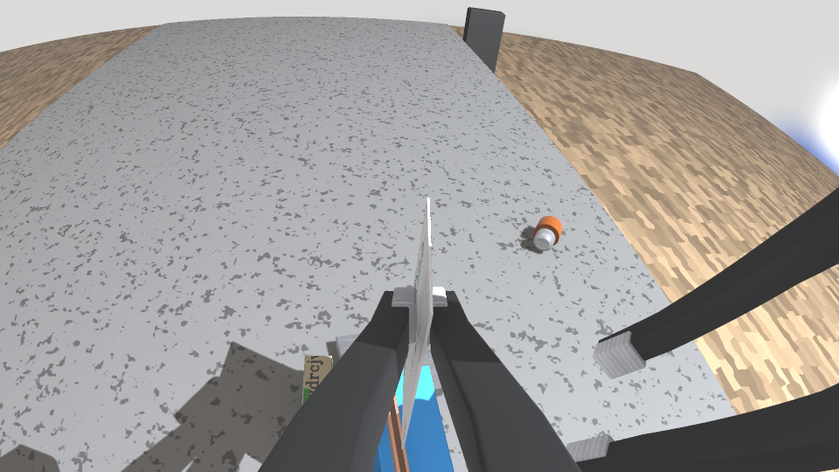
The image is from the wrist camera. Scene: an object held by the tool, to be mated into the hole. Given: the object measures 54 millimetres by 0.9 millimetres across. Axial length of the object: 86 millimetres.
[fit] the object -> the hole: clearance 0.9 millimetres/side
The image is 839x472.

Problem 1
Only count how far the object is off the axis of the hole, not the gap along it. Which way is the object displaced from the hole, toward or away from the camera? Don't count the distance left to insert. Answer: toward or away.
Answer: away
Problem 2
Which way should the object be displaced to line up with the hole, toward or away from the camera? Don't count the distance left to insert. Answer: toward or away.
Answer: toward
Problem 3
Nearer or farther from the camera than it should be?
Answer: farther
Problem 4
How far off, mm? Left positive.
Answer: -2 mm
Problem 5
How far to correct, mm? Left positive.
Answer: 2 mm
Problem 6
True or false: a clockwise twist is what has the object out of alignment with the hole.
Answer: True
